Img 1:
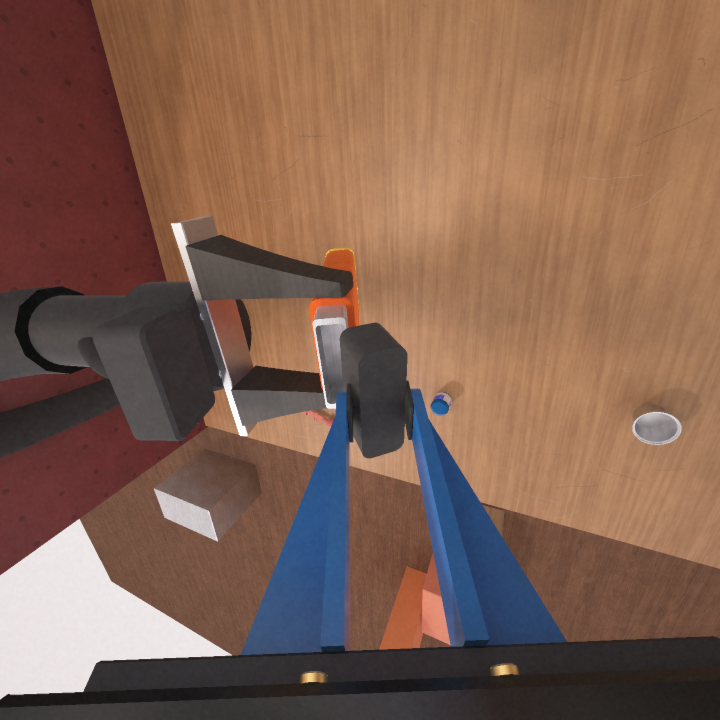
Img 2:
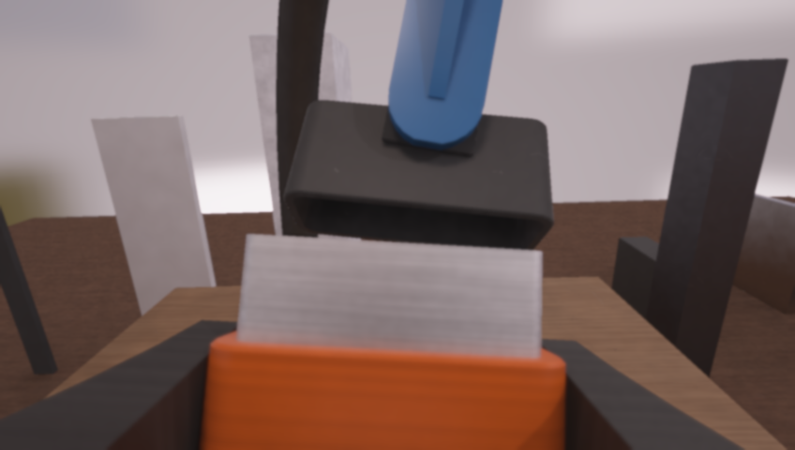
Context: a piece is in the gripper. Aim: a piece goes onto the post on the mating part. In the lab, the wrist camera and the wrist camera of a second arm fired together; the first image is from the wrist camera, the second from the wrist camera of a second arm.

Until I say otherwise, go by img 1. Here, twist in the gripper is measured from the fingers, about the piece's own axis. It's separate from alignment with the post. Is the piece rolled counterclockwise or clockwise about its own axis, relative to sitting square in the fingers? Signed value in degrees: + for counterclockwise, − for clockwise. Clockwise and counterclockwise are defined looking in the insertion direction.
-1

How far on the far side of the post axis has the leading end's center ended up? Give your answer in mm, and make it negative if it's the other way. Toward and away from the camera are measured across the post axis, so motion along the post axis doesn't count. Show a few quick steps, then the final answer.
Img 1: leading end at (363, 377), post at (335, 366)
Img 2: leading end at (415, 226), post at (394, 245)
Let g be the gap along the axis, d the offset away from img 1's camera, and s the offset to the right in img 1
s ≈ 12.4 mm
In img 1 it looks 3.6 mm out along the axis: 0.5 g + 0.86 d - 0.07 s = 3.6
In img 2 it looks 4.0 mm out along the axis: 1.0 g + 0.01 d - 0.06 s = 4.0
Solving: g = 4.7 mm, d = 2.5 mm
=> 2.5

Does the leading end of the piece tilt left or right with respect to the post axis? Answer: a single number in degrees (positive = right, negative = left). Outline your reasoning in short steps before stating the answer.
Leading end at (363, 377)
20 mm back along its center line: (381, 404)
If it were straight, that would be at (364, 405)
The difference has a component of 17.4 px right
At about 2.63 px/mm, that's 17.4 / 2.63 = 6.6 mm
Its rear end leans asin(6.6 / 20) = 19° that way, so its leading end points left
=> -19

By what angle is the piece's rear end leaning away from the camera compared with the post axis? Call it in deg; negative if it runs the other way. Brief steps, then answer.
Leading end at (363, 377)
20 mm back along its center line: (381, 404)
If it were straight, that would be at (364, 405)
The difference has a component of 0.9 px away from the camera
At about 2.14 px/mm, that's 0.9 / 2.14 = 0.4 mm
Its rear end leans asin(0.4 / 20) = 1° that way, so its leading end points toward the camera
=> 1

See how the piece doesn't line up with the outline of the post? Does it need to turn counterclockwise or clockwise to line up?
counterclockwise

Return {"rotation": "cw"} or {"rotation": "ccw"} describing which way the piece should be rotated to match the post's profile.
{"rotation": "ccw"}

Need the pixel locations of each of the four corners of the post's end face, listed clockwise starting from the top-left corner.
(311, 319), (345, 316), (355, 406), (326, 409)

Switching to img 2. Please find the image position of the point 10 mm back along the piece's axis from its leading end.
(419, 183)

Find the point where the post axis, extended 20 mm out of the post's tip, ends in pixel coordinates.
(401, 129)

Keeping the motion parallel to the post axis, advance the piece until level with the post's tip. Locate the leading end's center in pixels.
(413, 250)

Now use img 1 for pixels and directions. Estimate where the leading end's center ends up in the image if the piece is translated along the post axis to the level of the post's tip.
(363, 371)

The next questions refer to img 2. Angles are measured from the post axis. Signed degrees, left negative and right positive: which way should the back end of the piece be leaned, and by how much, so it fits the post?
-3°

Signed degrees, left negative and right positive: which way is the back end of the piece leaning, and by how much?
+3°
